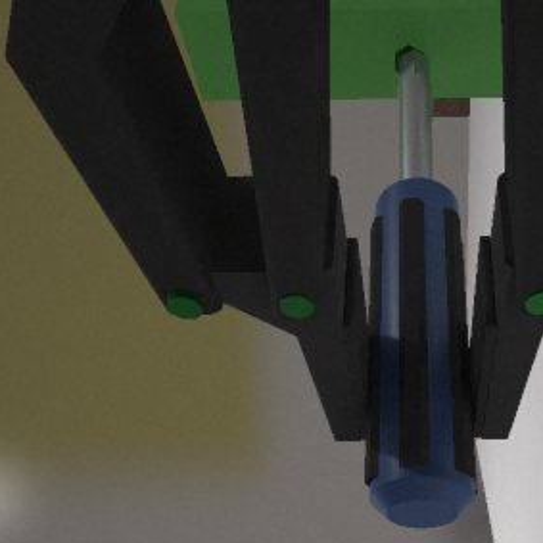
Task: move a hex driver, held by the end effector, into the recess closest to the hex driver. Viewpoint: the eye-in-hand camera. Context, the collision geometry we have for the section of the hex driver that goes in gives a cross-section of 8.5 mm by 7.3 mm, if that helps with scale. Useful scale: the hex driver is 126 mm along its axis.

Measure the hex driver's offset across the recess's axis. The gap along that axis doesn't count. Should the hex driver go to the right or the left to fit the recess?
It should go to the left.

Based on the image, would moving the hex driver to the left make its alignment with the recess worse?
No

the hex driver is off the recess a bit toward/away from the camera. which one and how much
toward, 1.8 mm

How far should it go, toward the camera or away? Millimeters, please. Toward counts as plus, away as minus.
-1.8 mm
